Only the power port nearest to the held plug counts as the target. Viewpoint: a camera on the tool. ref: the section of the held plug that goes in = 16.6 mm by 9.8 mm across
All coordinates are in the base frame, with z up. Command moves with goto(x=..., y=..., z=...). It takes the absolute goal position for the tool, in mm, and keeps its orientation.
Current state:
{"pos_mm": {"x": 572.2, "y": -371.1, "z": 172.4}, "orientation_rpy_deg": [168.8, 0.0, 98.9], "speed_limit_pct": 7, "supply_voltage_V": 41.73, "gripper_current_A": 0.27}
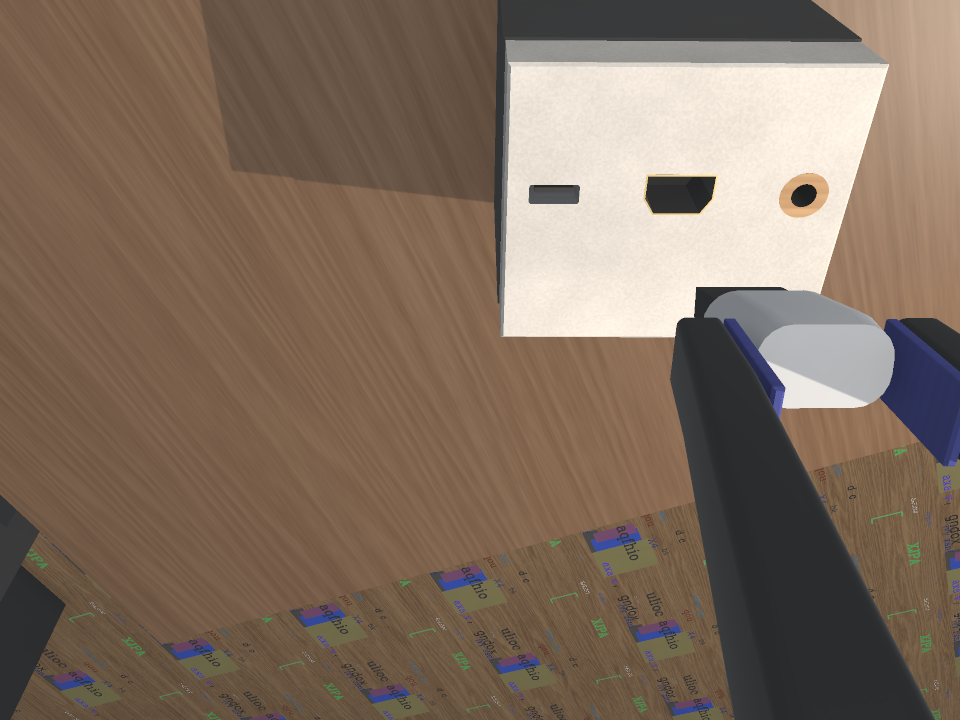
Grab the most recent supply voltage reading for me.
41.73 V
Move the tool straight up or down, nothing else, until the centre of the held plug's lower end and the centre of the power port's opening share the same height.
goto(x=572.2, y=-371.1, z=117.8)
